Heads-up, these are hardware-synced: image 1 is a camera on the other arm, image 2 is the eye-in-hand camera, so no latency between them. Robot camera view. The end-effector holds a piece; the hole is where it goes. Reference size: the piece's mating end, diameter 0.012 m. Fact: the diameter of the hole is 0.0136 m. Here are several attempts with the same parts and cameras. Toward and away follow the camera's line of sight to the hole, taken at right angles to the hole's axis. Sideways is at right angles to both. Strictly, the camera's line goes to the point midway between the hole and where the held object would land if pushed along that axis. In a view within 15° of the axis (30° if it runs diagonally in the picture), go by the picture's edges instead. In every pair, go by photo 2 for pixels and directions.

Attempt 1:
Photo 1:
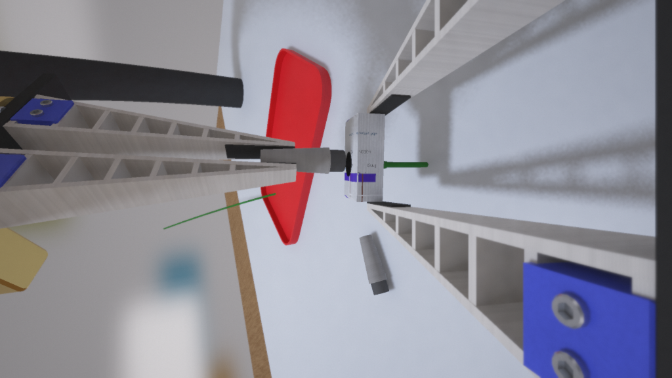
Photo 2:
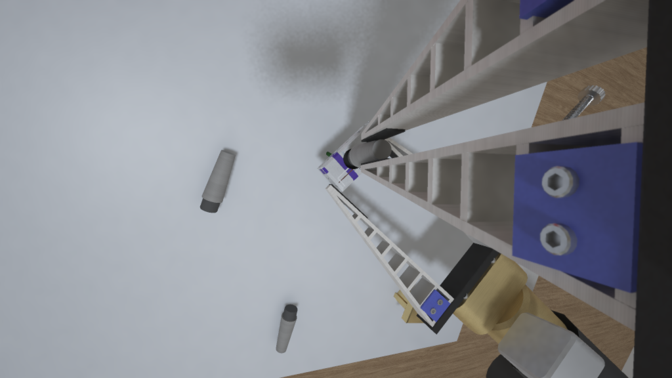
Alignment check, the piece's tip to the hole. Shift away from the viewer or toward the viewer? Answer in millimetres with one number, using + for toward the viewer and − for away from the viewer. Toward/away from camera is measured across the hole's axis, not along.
1.5
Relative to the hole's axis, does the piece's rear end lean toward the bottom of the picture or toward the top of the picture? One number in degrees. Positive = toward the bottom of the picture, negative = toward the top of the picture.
0
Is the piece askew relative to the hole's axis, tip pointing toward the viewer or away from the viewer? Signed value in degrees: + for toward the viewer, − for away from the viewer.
0
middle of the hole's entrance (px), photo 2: (353, 158)
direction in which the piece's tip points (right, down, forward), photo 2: [-0.22, -0.03, 0.98]

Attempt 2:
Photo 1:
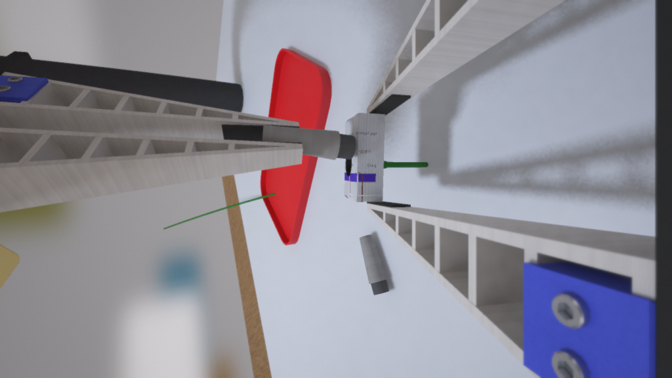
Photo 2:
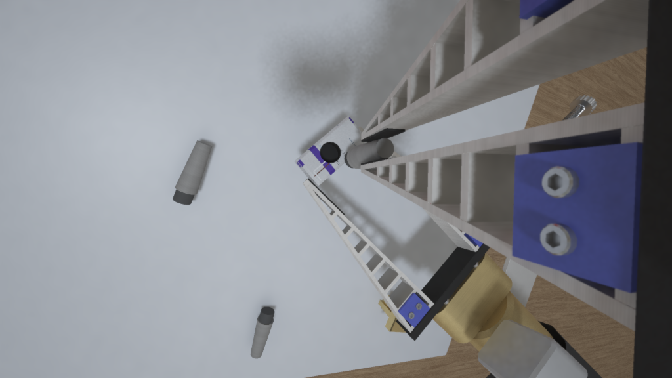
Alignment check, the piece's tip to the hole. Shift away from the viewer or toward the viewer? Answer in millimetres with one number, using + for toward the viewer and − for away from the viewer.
10.5
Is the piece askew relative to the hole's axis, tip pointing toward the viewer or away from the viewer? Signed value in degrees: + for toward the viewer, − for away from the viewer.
6
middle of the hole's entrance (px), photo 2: (330, 152)
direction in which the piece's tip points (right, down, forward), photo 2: [-0.31, 0.02, 0.95]

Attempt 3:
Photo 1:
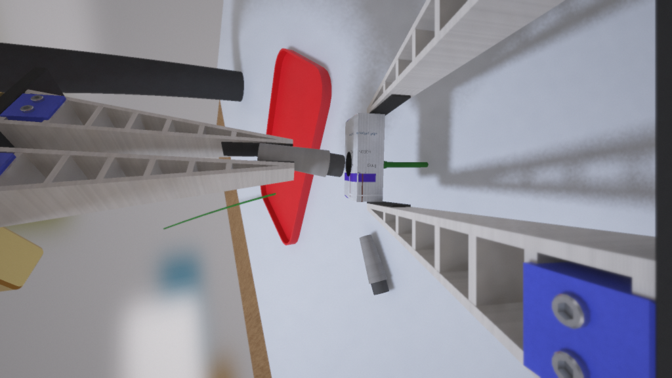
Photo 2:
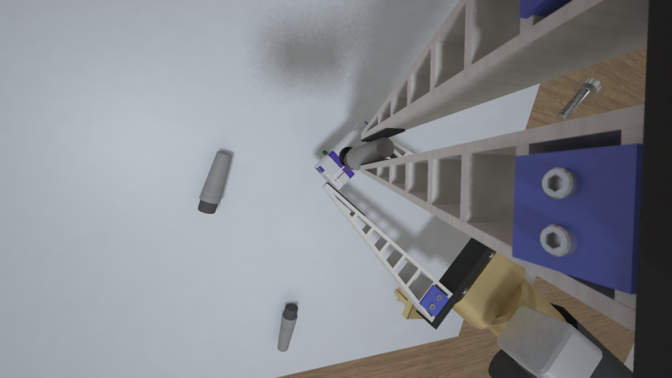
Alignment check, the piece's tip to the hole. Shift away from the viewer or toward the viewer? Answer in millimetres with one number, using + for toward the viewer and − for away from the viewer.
0.2
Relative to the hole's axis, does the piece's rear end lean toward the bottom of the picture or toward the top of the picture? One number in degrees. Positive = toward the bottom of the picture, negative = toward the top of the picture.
-3
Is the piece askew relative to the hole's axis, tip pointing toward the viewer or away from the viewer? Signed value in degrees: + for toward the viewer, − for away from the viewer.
7
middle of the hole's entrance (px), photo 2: (349, 157)
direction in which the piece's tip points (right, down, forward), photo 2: [-0.32, 0.06, 0.95]

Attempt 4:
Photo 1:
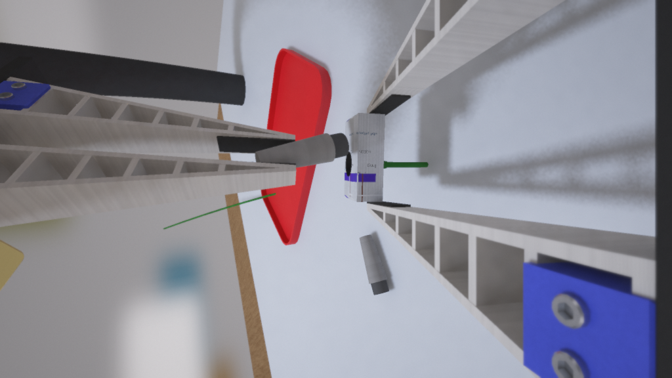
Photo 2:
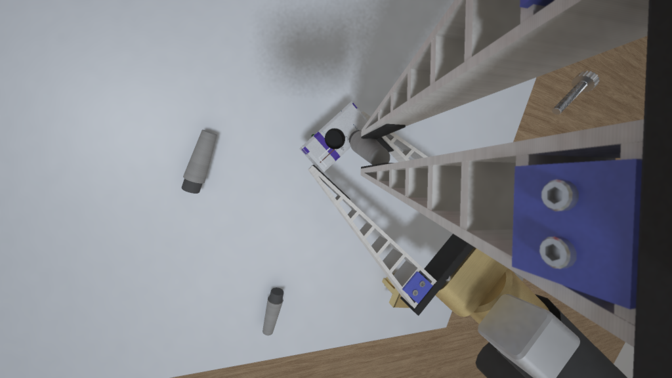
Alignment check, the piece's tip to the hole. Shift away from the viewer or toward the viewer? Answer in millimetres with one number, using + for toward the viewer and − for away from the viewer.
12.1
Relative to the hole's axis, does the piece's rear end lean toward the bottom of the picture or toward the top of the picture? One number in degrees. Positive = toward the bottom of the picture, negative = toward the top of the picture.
17
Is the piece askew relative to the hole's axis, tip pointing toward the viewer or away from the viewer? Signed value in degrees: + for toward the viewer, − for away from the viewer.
-10
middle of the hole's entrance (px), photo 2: (335, 138)
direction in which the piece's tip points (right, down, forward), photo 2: [-0.19, -0.38, 0.91]
